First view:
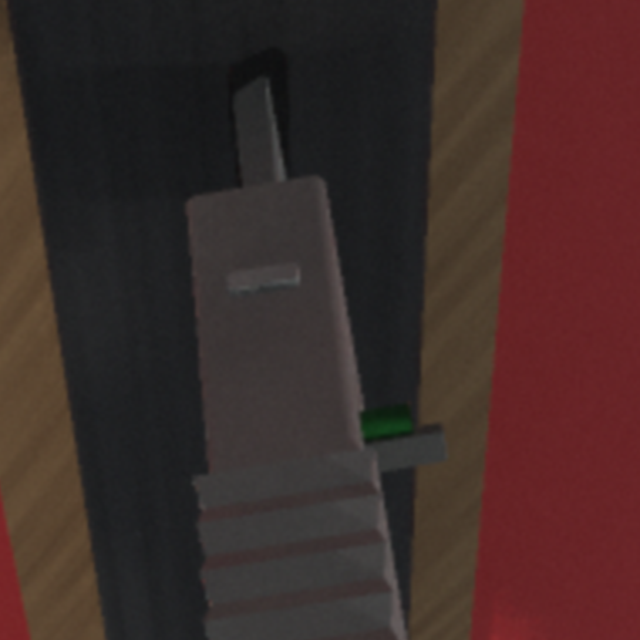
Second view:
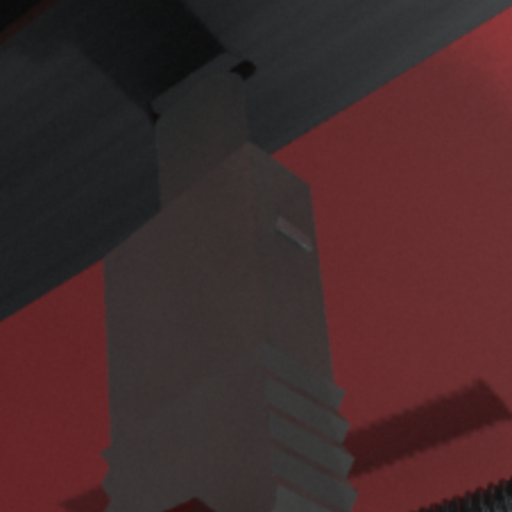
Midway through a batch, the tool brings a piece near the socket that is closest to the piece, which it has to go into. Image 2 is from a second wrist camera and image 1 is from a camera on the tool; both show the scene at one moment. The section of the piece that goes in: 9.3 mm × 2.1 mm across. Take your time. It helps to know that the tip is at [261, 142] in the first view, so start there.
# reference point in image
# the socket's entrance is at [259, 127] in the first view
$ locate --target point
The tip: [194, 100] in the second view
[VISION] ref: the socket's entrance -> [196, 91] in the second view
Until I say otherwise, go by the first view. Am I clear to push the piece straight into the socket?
Not yet. Roll the piece 7° clockwise, as seen from its rear end. Then push it straight in.
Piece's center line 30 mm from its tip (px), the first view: [305, 541]
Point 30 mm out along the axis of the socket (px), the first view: [303, 524]
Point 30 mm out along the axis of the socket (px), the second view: [220, 385]
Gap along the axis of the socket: 0.9 mm
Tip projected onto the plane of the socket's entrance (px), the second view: [193, 93]
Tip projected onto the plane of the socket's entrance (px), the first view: [260, 132]
